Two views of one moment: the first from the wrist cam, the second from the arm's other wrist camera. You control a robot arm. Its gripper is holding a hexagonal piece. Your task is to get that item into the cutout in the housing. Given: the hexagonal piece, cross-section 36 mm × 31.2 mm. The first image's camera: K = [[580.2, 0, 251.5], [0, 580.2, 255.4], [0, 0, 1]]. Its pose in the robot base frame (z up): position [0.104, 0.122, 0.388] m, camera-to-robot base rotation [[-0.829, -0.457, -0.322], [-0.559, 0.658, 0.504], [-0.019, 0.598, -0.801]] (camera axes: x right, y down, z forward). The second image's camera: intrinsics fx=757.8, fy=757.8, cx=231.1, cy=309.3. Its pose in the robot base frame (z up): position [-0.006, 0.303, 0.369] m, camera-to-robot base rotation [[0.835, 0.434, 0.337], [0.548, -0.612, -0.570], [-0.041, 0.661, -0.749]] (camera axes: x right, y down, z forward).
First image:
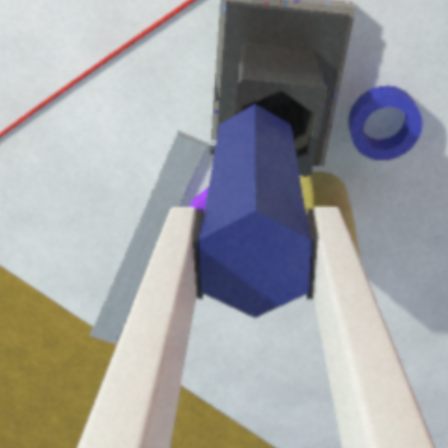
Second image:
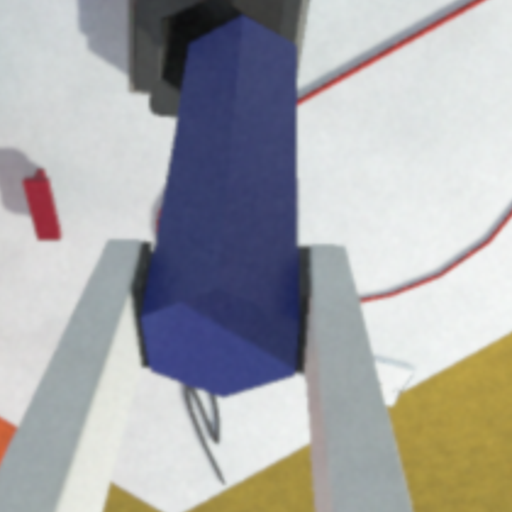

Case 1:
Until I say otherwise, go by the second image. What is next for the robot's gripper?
Tilt the hexagonal piece's back end 7° to the near side, pivoting on its leading end. Turn it 6° clockwise, as seen from its back end. Move the hexagonal piece 9.7 mm left and 1.9 mm to the far side. Then guide it straight in.

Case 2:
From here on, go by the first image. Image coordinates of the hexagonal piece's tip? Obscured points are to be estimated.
[254, 144]

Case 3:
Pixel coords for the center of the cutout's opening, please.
[276, 130]

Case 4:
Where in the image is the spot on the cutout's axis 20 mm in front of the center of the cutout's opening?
[277, 150]

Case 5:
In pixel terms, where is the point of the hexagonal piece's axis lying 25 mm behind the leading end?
[254, 165]

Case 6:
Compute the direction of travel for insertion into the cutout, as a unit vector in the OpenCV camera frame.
[0.02, -0.60, 0.80]

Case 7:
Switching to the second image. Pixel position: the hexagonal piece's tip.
[243, 72]

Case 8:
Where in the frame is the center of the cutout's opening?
[213, 56]

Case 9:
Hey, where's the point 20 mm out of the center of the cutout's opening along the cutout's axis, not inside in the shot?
[209, 84]

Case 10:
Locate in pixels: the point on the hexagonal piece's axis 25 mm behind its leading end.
[239, 121]

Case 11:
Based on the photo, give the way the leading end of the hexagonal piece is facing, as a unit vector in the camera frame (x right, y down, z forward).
[0.05, -0.75, 0.66]

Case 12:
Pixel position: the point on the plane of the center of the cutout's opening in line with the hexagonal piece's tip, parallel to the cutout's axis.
[244, 54]

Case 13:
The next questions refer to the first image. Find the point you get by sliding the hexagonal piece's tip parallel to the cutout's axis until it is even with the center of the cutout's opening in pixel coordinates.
[255, 132]

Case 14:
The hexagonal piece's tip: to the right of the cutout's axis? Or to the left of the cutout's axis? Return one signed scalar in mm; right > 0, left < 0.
-9.9

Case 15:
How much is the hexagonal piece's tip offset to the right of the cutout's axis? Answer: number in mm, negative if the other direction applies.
-9.9
